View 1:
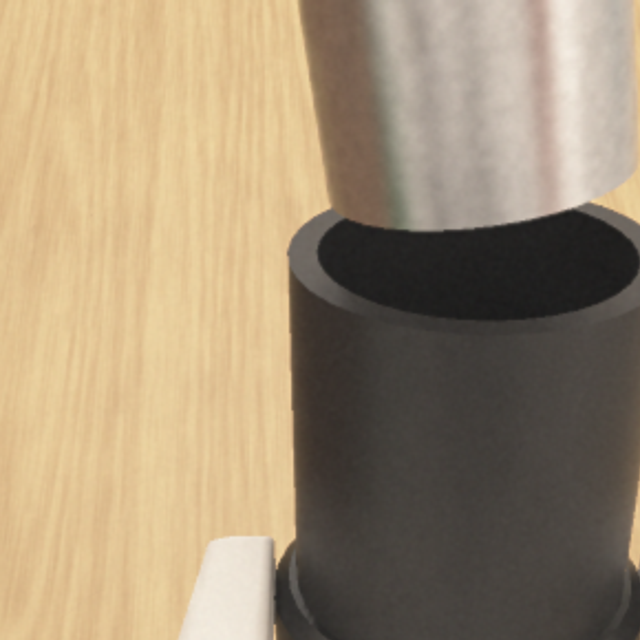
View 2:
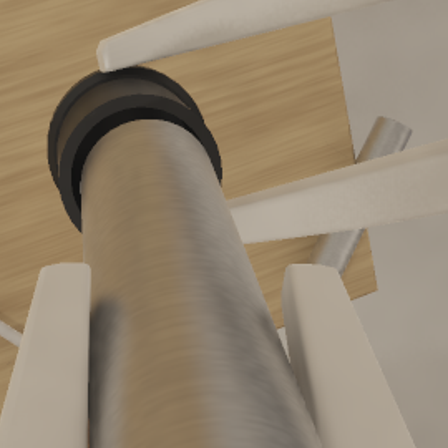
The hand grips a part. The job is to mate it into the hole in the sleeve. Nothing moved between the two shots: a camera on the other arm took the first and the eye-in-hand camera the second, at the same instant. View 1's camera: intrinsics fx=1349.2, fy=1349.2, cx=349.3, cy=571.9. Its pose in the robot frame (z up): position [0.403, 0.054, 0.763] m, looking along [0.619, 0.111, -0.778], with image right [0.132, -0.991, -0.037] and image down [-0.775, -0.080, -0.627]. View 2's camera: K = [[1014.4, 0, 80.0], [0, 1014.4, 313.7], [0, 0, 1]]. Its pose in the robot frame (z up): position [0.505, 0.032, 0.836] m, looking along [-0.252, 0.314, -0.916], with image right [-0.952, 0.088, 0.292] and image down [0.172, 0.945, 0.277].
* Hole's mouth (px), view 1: [477, 251]
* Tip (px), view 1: [481, 174]
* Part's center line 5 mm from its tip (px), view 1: [471, 75]
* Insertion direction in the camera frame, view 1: [0.00, 0.81, 0.58]
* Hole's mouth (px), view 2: [140, 177]
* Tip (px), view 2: [147, 184]
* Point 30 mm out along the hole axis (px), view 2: [166, 234]
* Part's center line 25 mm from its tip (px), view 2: [164, 270]
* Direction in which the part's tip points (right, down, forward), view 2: [-0.01, -0.45, 0.89]
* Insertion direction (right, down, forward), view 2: [-0.03, -0.31, 0.95]
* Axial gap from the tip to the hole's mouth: 4.4 mm
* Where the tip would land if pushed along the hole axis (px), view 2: [143, 177]
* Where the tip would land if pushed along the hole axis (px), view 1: [476, 254]
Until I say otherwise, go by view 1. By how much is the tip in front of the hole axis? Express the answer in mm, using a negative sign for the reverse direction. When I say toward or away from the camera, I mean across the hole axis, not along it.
0.4
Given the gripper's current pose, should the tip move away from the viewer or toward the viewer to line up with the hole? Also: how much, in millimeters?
0.4 mm away
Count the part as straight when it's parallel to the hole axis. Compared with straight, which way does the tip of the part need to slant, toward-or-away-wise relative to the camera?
Away from the camera
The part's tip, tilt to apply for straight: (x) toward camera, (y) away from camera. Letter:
y
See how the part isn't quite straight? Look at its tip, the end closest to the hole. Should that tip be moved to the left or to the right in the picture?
Left
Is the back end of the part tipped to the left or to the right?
left
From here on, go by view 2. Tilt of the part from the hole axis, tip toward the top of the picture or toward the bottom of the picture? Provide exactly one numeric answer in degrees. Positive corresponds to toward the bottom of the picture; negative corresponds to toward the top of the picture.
-8.8
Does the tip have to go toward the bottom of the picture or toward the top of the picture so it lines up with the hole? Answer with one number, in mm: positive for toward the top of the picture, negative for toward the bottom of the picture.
0.0
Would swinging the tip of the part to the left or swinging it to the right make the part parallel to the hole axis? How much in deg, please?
0.9° left
